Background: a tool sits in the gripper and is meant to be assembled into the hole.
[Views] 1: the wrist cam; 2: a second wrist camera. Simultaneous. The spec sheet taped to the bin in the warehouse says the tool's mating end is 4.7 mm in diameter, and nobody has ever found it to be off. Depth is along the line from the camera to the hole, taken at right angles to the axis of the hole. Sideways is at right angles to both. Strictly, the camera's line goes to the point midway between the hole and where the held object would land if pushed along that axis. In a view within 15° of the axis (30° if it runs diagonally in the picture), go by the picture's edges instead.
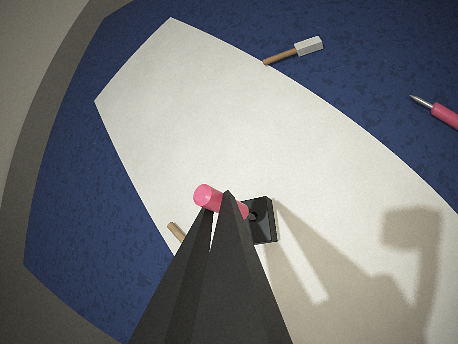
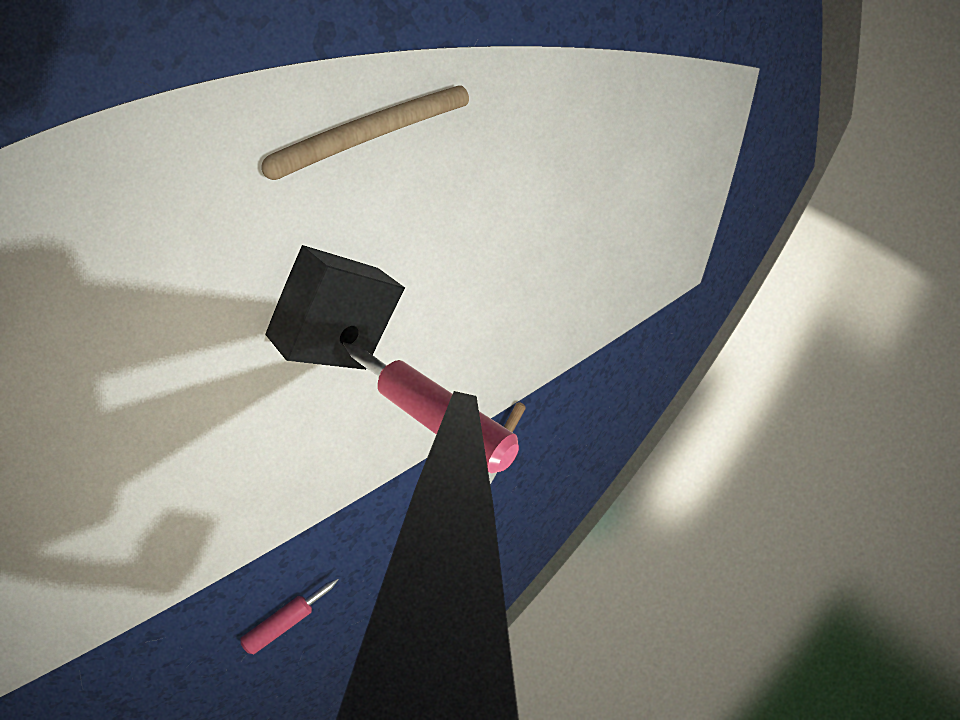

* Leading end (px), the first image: [255, 218]
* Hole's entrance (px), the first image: [253, 216]
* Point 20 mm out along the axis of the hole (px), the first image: [243, 213]
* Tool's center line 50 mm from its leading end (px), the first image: [222, 203]
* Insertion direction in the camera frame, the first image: [0.42, 0.29, 0.86]
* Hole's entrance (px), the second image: [349, 336]
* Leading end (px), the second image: [343, 343]
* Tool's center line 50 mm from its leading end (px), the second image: [447, 416]
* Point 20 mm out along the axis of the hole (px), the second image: [381, 365]
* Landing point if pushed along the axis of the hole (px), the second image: [342, 341]
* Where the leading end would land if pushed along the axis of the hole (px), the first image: [256, 219]
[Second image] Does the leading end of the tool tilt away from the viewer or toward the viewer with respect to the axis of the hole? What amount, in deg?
Toward, 1.8°
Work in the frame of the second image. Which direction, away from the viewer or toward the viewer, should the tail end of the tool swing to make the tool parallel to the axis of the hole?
Toward
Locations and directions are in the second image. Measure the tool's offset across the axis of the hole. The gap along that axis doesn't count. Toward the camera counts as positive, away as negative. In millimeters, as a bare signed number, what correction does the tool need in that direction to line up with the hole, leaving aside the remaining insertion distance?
-1.0
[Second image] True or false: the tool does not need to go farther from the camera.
False
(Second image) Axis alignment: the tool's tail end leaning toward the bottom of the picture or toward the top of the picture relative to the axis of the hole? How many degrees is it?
Up, 6.3°
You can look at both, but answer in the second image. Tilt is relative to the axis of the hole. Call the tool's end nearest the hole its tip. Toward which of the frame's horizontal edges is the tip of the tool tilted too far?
Toward the bottom edge
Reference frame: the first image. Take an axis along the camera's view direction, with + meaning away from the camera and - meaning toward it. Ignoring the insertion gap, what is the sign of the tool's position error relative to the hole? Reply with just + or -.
-
